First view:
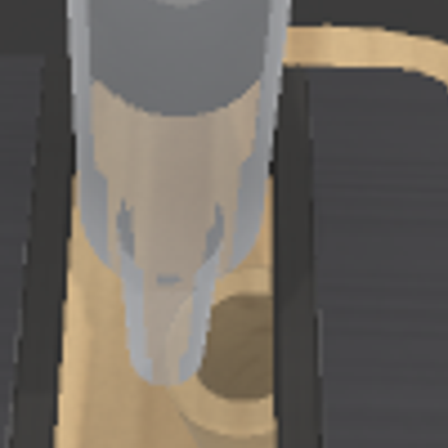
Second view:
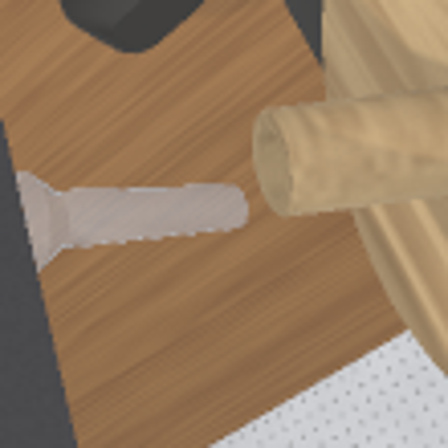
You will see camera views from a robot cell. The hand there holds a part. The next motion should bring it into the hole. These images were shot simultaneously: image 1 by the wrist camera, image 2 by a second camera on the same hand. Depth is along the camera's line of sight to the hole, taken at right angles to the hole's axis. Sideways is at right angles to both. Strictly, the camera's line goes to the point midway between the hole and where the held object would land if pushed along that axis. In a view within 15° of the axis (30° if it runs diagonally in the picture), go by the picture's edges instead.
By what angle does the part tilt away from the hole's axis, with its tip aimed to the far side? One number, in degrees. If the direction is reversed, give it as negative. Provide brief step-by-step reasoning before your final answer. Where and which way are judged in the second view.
If it were straight, the part would be seen about 72° from end-on
It's seen about 56° from end-on
Its rear end leans 72 - 56 = 16° to the near side, so its tip points to the far side
Answer: 16
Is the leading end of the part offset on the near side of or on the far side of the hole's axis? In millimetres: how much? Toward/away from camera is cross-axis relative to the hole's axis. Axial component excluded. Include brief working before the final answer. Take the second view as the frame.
The second view: tip at x=234, y=206, hole at x=271, y=163
The first view: tip at x=166, y=349, hole at x=247, y=346
Let g be the gap along the axis, d the offset away from the second view's camera, and s the offset downward in the second view
s ≈ 4.2 mm
In the second view it looks 4.7 mm out along the axis: 0.94 g + 0.34 d - 0.01 s = 4.7
In the first view it looks 2.0 mm out along the axis: 0.47 g + 0.77 d - 0.42 s = 2.0
Solving: g = 4.2 mm, d = 2.3 mm
Answer: far side, 2.3 mm
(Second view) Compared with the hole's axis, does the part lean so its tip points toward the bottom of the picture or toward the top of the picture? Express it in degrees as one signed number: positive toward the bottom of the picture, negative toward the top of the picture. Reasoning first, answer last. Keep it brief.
Tip at x=234, y=206
20 mm back along its center line: x=72, y=218
If it were straight, that would be at x=58, y=229
The difference has a component of 9.5 px toward the top of the picture
At about 9.47 px/mm, that's 9.5 / 9.47 = 1.0 mm
Its rear end leans asin(1.0 / 20) = 3° that way, so its tip points toward the bottom of the picture
Answer: 3
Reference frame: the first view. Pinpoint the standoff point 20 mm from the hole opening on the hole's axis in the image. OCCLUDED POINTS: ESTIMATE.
x=177, y=195
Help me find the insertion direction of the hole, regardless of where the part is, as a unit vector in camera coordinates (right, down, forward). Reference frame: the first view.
[0.24, 0.65, 0.72]
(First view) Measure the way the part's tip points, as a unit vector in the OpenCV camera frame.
[0.00, 0.56, 0.83]
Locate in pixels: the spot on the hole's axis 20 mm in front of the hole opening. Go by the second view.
x=93, y=185
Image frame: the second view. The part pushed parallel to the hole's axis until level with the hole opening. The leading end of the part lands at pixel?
x=270, y=201
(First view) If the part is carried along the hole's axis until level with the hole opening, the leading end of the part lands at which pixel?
x=180, y=377
